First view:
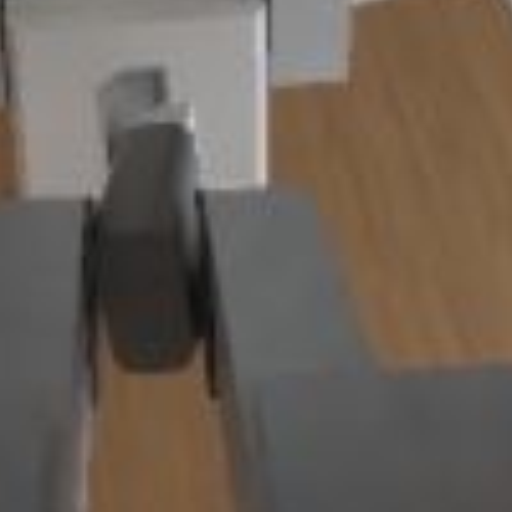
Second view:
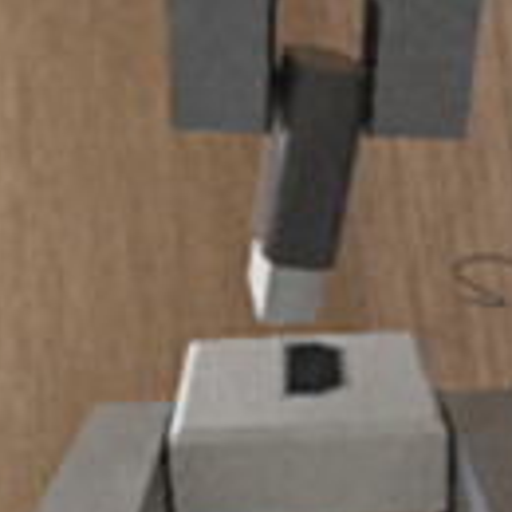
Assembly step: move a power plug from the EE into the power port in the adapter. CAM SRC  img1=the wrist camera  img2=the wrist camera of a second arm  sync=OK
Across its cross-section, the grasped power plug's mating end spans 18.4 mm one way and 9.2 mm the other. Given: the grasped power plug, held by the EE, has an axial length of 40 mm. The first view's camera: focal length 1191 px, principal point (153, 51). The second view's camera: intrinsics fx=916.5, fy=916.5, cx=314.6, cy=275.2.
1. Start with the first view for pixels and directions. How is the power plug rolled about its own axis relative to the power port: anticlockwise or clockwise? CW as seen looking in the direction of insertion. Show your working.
Across its tip, its midline runs from (142, 161) to (200, 155)
Matched to the power port, that would run from (141, 158) to (200, 158)
So it's rolled about 7° anticlockwise
Answer: anticlockwise
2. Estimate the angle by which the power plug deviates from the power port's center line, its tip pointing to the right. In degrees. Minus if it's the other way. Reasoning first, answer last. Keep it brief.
Tip at (171, 158)
30 mm back along its center line: (151, 261)
If it were straight, that would be at (197, 261)
The difference has a component of 44.4 px to the left
At about 7.54 px/mm, that's 44.4 / 7.54 = 5.9 mm
Its back end leans asin(5.9 / 30) = 11° that way, so its tip points to the right
Answer: 11
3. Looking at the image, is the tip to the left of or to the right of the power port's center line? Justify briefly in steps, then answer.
Tip at (171, 158), power port at (134, 127)
Gap along the axis ≈ 12.3 mm
Pushed straight in, it lands at (162, 124)
Its miss has a component of 28.6 px to the right
Scale that way ≈ 6.05 px/mm
Offset = 28.6 / 6.05 = 4.7 mm
Answer: right
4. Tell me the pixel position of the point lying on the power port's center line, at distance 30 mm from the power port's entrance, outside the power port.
(152, 218)
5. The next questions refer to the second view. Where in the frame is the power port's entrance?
(313, 367)
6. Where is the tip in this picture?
(282, 301)
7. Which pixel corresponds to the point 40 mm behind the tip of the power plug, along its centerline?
(324, 58)
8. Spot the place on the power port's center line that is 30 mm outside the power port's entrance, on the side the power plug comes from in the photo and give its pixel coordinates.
(307, 197)
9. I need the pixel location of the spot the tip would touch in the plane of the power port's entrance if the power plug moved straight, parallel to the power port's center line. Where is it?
(285, 368)
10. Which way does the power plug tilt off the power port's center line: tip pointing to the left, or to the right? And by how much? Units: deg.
left, 12°
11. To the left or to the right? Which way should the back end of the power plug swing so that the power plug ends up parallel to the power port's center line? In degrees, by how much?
left, 12°
